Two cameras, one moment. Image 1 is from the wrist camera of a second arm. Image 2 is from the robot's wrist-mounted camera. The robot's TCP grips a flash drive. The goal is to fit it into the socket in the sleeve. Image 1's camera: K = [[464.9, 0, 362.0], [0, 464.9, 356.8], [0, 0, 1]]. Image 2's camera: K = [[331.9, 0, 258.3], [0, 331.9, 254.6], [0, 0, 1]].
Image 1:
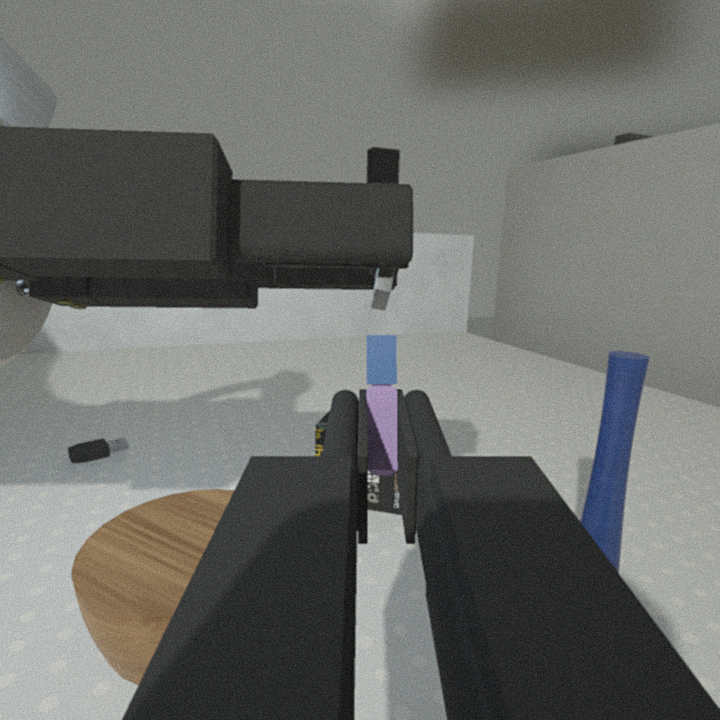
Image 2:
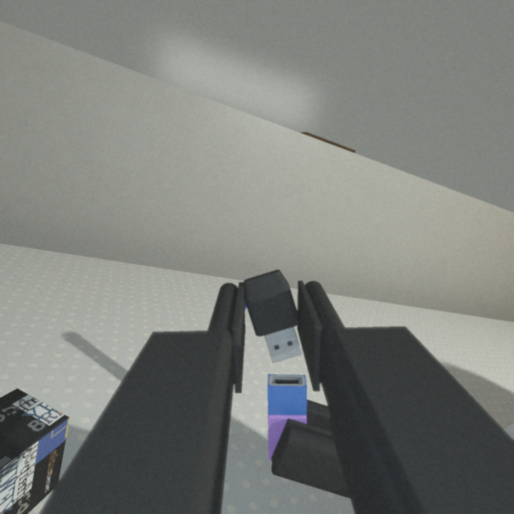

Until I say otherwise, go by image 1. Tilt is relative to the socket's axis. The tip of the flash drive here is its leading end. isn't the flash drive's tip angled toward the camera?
yes
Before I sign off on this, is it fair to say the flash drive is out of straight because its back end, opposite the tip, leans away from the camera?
Yes
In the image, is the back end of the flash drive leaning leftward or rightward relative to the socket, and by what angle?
Rightward, 8°
